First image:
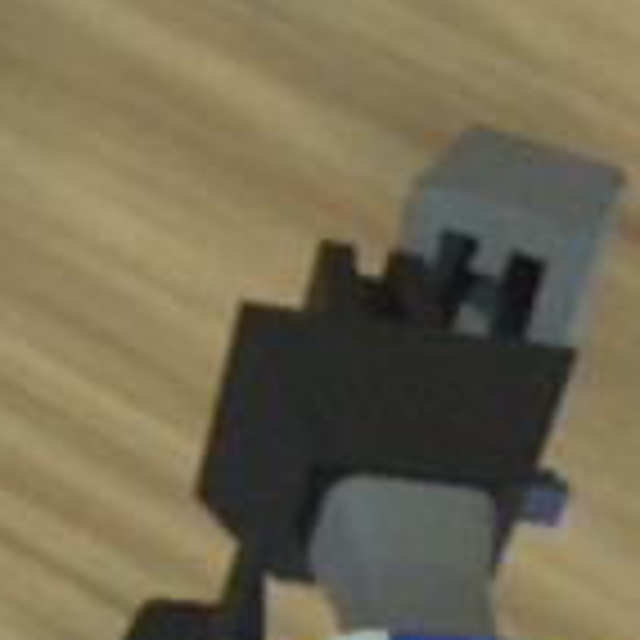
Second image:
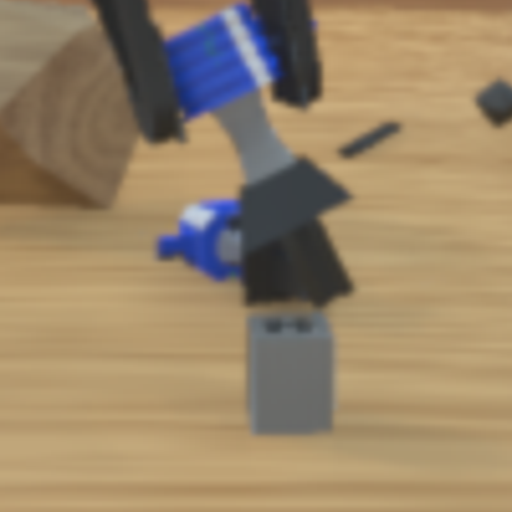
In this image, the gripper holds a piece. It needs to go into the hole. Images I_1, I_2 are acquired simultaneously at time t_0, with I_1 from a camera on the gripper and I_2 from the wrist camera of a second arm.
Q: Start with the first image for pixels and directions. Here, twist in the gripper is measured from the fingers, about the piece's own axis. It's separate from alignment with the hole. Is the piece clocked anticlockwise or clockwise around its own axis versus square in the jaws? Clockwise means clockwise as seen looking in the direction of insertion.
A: clockwise
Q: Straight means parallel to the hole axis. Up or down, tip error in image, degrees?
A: Up 13°
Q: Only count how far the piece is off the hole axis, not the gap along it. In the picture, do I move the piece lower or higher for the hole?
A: Move it lower in the picture.
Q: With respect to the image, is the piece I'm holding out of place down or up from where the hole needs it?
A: up
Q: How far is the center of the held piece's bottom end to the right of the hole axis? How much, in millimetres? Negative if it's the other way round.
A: -8.3
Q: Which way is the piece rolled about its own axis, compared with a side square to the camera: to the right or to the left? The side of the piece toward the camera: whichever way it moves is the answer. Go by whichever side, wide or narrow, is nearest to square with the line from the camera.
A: right
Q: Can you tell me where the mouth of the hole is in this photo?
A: (479, 293)
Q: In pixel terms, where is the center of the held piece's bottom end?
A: (359, 288)
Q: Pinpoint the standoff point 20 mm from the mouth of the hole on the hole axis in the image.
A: (409, 404)
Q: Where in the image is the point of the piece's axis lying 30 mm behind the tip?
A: (411, 591)
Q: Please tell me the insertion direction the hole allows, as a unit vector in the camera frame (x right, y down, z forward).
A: [0.31, -0.29, 0.90]
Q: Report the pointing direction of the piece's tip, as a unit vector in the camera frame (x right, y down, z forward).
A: [-0.09, -0.52, 0.85]
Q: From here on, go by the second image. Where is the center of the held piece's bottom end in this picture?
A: (334, 298)
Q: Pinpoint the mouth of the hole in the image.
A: (289, 325)
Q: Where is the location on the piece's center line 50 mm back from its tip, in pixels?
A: (209, 51)
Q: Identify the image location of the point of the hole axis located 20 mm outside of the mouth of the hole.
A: (289, 217)
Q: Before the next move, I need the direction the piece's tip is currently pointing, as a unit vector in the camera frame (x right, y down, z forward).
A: [0.44, 0.83, 0.34]
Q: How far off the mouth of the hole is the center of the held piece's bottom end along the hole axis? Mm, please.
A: 4.7 mm
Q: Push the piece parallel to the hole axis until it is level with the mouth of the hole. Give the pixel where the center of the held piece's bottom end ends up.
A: (334, 322)
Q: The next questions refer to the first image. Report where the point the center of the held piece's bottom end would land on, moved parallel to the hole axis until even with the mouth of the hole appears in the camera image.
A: (377, 268)
